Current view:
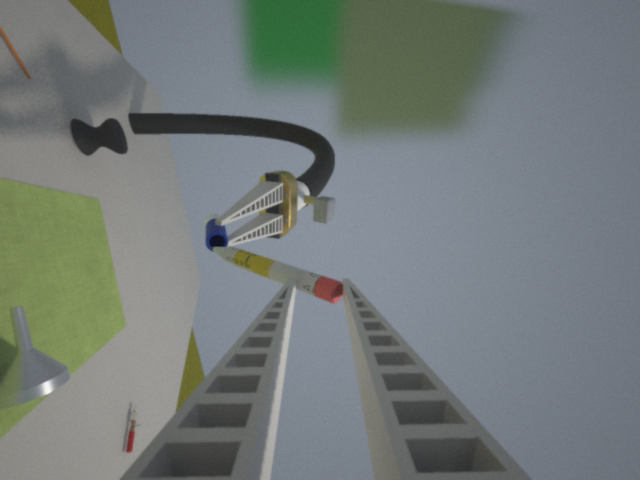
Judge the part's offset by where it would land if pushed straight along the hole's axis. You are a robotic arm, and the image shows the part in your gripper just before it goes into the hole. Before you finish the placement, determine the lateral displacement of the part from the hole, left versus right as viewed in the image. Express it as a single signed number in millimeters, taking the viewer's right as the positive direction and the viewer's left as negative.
-5.1 mm
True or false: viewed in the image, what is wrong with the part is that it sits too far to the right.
False
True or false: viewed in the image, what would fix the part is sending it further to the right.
True
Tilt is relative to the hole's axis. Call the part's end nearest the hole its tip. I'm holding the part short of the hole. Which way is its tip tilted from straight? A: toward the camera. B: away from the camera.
B
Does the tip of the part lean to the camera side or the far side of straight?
It leans to the far side, by 5°.
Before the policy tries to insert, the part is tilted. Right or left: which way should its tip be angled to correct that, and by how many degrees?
Right, 31 degrees
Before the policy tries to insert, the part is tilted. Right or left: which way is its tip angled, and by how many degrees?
Left, 31 degrees
